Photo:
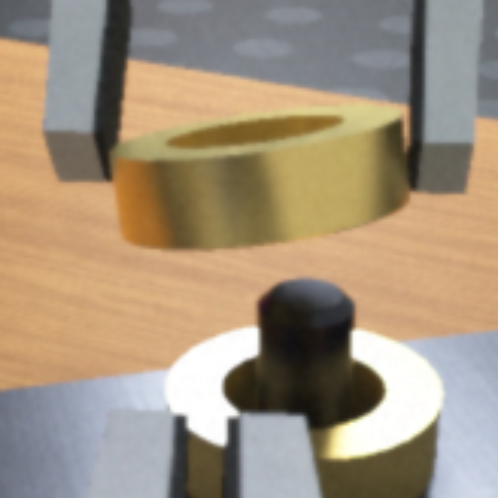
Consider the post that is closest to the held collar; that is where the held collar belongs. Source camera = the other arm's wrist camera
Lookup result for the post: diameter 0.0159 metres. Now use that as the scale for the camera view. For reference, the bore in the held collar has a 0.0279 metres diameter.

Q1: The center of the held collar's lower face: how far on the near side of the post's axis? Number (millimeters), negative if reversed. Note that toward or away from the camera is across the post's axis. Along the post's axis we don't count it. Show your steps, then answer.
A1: Bottom at [265, 216], post at [306, 294]
Gap along the axis ≈ 13.0 mm
Pushed straight on, it lands at [264, 291]
Its miss has a component of 1.9 px to the far side
Scale that way ≈ 2.72 px/mm
Offset = 1.9 / 2.72 = 0.7 mm
Answer: -0.7

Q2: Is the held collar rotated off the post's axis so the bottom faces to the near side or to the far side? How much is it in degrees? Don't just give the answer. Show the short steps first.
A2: If it were straight, the held collar would be seen about 67° from end-on
It's seen about 80° from end-on
Its back end leans 80 - 67 = 13° to the far side, so its bottom points to the near side
Answer: Near side, 13°

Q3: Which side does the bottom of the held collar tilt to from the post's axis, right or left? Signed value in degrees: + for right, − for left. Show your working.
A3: Bottom at [265, 216]
10 mm back along its center line: [257, 152]
If it were straight, that would be at [266, 155]
The difference has a component of 9.1 px left
At about 6.52 px/mm, that's 9.1 / 6.52 = 1.4 mm
Its back end leans asin(1.4 / 10) = 8° that way, so its bottom points right
Answer: +8

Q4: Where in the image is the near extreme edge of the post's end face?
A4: [306, 310]

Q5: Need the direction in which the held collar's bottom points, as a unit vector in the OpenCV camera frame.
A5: [0.13, 0.94, 0.31]

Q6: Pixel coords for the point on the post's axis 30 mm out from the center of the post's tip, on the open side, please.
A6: [311, 113]
